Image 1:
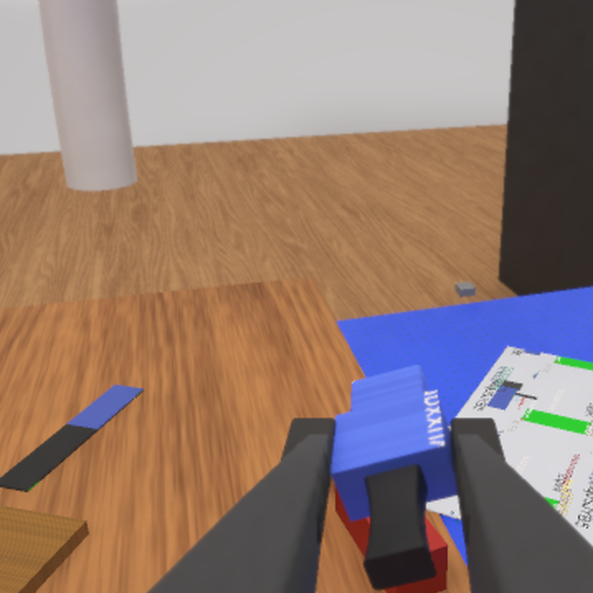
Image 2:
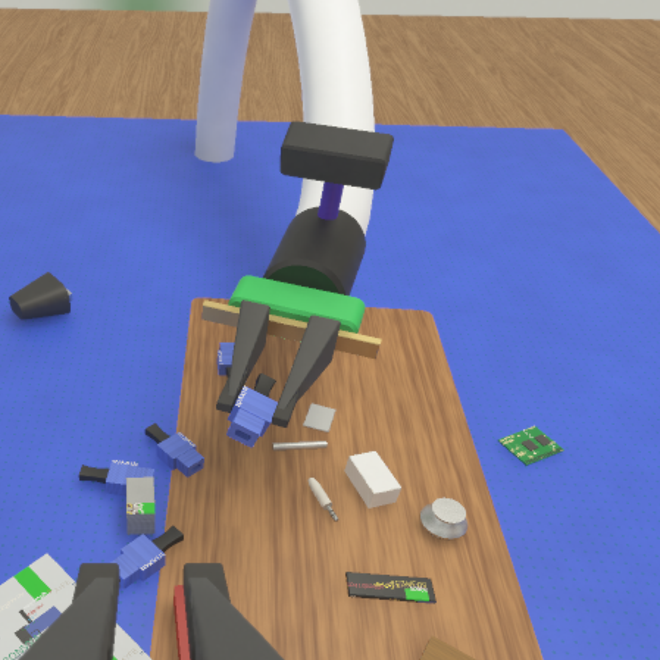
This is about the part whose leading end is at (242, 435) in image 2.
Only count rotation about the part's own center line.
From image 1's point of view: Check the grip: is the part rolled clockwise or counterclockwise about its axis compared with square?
counterclockwise
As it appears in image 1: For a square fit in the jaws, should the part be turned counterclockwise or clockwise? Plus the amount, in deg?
clockwise, 16 degrees
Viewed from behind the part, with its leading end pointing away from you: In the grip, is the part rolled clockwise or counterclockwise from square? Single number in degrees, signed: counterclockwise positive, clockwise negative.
+16
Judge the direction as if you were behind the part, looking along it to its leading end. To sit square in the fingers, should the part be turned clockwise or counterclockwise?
clockwise
